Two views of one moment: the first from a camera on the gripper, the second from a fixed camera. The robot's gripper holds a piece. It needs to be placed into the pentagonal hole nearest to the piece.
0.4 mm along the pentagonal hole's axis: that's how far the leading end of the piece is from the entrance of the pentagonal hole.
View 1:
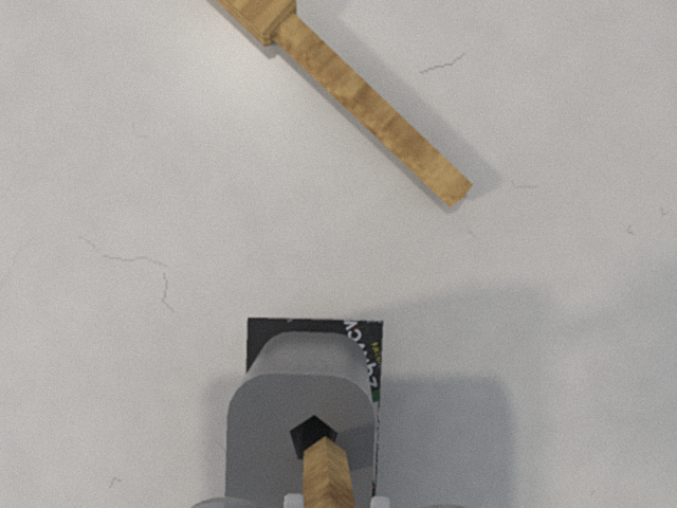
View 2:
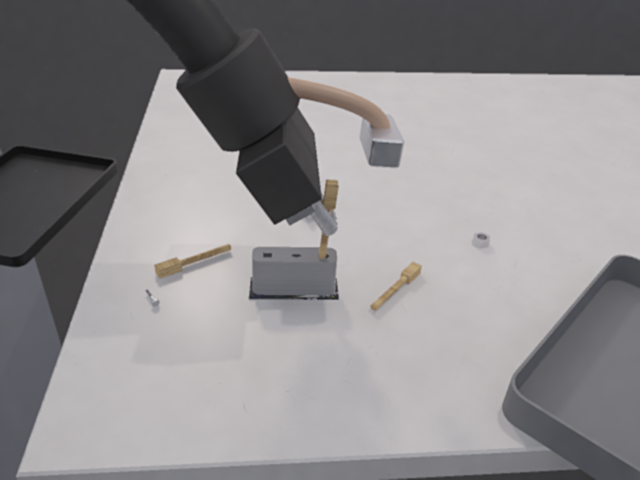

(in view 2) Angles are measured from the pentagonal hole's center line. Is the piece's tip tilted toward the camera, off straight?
No.
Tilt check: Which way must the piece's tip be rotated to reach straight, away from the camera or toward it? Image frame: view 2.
The tip must be rotated 3° toward the camera.
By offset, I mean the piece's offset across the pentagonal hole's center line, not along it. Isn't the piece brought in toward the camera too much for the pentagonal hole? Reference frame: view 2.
Yes
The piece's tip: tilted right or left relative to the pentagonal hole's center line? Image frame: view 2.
Left
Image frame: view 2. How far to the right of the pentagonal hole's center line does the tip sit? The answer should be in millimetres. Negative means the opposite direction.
-3
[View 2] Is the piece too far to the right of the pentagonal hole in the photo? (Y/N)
N
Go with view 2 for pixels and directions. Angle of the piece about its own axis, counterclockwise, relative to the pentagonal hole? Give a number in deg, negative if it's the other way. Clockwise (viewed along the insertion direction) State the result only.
1
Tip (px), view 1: (324, 458)
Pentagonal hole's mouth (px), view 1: (313, 439)
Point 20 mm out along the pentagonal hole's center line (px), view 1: (305, 495)
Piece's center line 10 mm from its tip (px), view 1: (326, 480)
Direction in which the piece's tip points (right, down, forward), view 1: [-0.05, 0.00, 1.00]
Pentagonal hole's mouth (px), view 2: (325, 255)
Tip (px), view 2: (321, 256)
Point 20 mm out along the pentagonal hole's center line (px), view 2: (326, 236)
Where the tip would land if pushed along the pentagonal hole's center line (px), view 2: (321, 257)
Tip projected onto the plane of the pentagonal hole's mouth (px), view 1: (324, 457)
